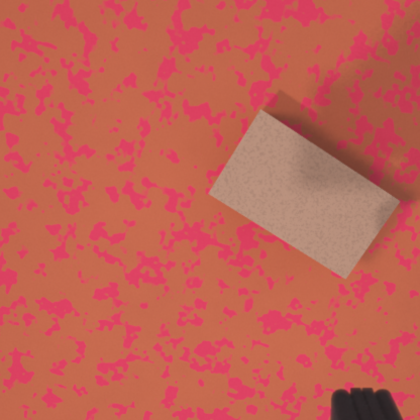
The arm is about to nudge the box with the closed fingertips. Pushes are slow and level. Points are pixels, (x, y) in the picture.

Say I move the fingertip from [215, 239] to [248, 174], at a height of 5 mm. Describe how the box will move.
It slides, and turns clockwise by about 25° (seen from above).

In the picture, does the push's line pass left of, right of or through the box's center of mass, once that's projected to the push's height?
Left of it

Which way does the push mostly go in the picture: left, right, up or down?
up
